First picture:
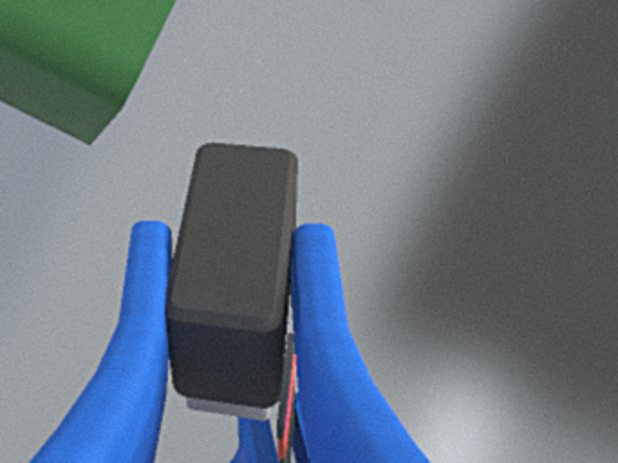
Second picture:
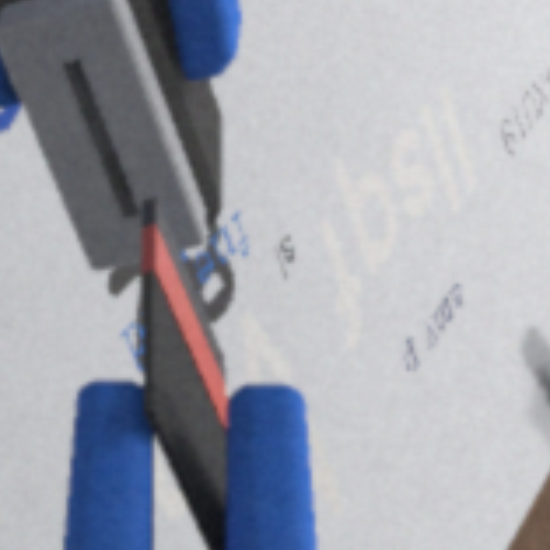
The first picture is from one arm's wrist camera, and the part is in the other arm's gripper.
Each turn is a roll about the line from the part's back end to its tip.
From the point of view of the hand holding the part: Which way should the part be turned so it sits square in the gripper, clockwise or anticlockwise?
clockwise

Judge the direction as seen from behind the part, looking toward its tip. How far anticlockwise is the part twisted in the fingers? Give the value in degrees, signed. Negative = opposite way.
20

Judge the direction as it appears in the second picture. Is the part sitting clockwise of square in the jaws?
no

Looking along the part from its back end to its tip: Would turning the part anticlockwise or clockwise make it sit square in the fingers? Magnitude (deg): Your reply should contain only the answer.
clockwise, 20°
